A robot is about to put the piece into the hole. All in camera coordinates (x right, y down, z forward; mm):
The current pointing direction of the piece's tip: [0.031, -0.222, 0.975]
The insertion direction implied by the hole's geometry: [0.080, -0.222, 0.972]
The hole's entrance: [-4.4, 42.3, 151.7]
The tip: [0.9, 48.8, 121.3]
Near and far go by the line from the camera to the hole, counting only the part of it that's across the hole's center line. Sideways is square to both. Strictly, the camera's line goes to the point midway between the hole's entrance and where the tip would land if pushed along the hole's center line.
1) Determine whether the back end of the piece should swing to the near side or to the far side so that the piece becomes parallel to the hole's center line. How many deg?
0°
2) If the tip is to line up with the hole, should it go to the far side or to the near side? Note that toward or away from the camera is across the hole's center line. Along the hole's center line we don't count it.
far side
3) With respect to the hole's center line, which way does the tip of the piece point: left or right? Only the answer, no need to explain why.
left
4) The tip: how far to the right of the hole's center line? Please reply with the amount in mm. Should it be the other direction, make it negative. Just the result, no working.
+7.6
